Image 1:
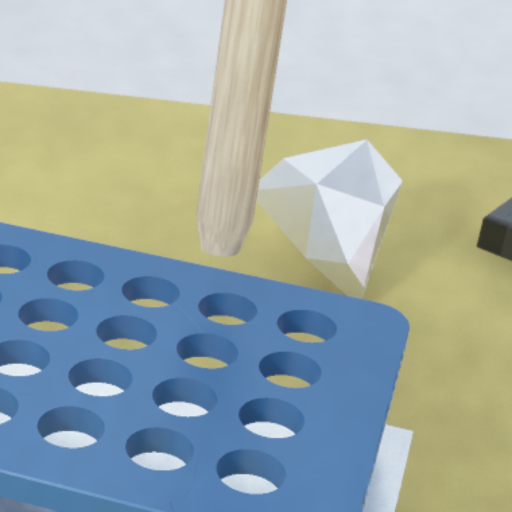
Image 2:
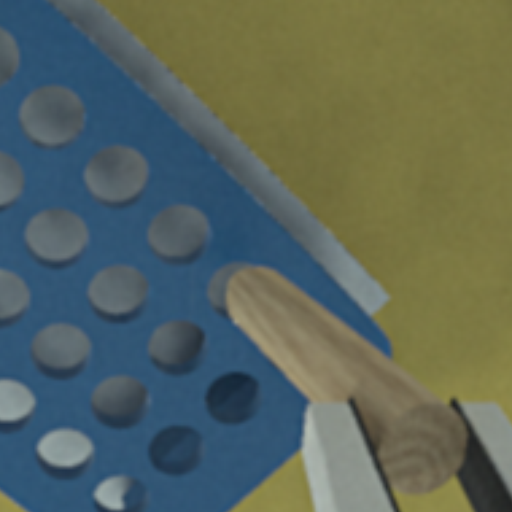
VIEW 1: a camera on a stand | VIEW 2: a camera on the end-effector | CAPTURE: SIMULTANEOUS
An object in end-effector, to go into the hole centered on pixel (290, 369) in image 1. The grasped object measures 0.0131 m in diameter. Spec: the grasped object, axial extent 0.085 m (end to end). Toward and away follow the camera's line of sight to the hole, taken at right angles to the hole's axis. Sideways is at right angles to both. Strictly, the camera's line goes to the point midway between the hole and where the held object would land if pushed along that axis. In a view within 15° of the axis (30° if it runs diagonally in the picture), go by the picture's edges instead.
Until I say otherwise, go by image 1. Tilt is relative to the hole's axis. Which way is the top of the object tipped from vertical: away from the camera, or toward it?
away

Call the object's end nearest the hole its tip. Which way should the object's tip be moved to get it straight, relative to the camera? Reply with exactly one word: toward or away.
away

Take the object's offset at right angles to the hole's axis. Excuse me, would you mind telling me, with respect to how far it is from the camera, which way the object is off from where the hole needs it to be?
Too far from the camera
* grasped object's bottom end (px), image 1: [220, 248]
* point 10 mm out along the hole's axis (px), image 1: [296, 331]
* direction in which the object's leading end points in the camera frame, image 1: [-0.10, 0.90, 0.43]
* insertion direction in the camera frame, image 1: [-0.06, 0.83, 0.55]
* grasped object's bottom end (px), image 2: [247, 289]
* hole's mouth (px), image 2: [234, 398]
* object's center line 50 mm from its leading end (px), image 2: [331, 364]
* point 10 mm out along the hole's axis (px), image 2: [241, 418]
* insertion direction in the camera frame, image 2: [-0.05, -0.44, 0.90]
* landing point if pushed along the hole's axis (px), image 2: [237, 268]
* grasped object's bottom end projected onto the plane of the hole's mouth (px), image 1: [214, 297]
